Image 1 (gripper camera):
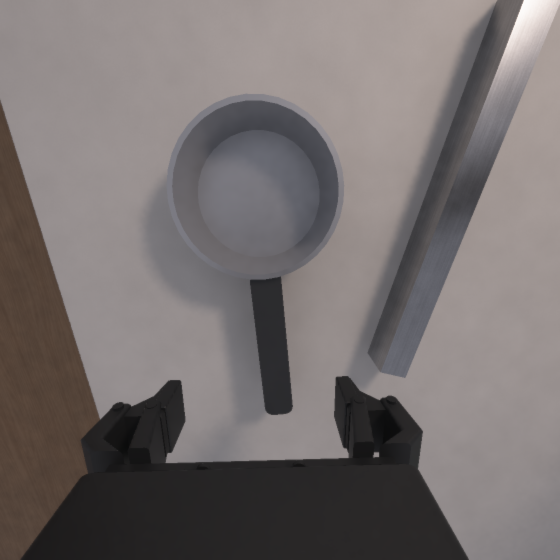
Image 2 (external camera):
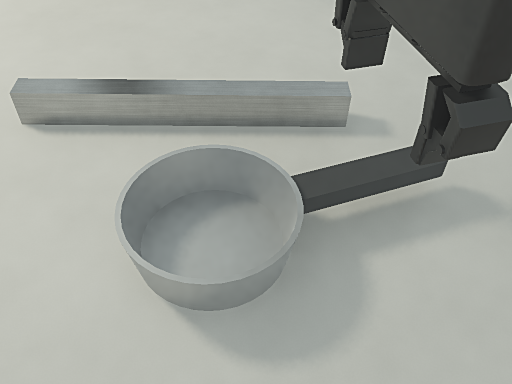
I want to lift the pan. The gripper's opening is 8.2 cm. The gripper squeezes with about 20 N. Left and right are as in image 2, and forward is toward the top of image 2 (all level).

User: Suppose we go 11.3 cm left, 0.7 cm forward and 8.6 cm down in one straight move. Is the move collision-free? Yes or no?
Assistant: No
